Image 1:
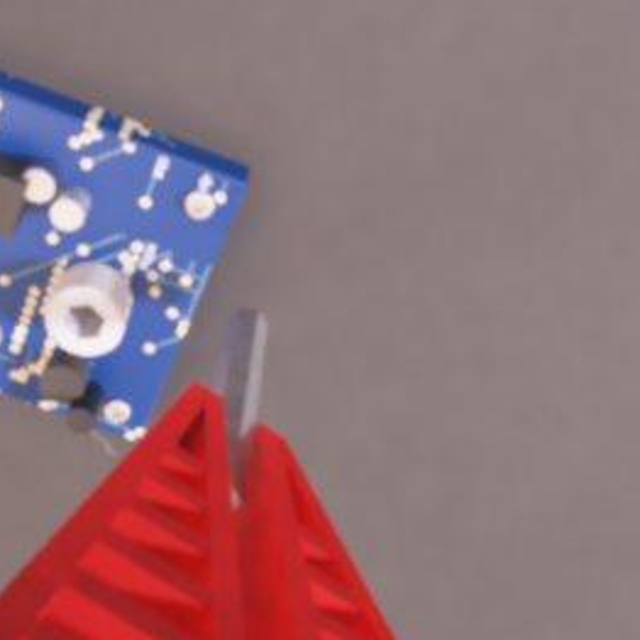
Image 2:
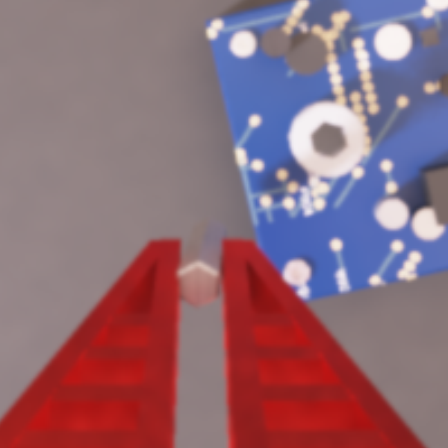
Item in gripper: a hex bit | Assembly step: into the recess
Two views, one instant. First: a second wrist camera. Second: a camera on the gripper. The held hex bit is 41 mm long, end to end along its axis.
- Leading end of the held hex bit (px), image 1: (247, 322)
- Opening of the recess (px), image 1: (83, 322)
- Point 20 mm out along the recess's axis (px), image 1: (54, 396)
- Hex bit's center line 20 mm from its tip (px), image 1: (235, 397)
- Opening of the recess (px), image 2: (328, 140)
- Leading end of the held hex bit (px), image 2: (209, 234)
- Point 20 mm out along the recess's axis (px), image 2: (338, 149)
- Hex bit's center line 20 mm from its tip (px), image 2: (204, 255)
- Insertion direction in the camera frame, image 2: [0.05, -0.04, 1.00]
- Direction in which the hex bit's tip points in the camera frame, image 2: [0.04, -0.03, 1.00]
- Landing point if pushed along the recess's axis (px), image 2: (209, 233)
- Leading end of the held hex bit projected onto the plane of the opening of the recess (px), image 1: (247, 318)
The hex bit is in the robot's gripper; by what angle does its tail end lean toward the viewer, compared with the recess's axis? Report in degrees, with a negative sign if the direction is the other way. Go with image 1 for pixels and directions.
0
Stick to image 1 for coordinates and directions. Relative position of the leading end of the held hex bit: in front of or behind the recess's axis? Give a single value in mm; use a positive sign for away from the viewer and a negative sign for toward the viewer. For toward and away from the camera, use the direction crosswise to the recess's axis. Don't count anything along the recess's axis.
-8.2
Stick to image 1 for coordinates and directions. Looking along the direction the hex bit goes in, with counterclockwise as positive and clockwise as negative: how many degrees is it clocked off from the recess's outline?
-14°
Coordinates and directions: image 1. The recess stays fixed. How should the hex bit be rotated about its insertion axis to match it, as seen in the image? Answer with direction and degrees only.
counterclockwise 14 degrees
